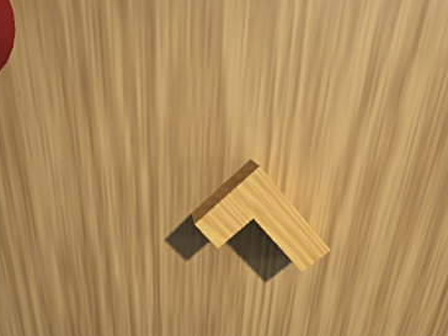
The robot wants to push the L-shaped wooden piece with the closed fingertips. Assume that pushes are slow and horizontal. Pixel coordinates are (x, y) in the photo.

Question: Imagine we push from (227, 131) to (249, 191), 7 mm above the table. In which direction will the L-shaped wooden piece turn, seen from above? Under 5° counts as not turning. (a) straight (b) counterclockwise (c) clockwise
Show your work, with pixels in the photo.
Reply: In the photo, it goes mostly down.
The center of mass is at (261, 216).
The push's line passes through the center of mass.
Pushing down, through the center of mass, slides it with almost no turn.
Answer: a
